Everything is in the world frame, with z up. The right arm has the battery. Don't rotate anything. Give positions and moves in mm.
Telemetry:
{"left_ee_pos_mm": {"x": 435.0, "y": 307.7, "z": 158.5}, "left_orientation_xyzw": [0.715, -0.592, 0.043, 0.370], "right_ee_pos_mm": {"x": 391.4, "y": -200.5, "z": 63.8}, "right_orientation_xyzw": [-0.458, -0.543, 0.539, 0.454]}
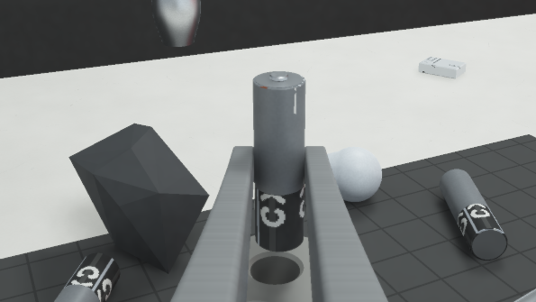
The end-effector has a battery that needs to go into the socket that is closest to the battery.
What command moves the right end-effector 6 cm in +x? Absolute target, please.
{"x": 451.4, "y": -200.5, "z": 63.8}
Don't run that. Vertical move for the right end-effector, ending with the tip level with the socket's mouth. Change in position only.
{"x": 0.0, "y": 0.0, "z": -10.0}
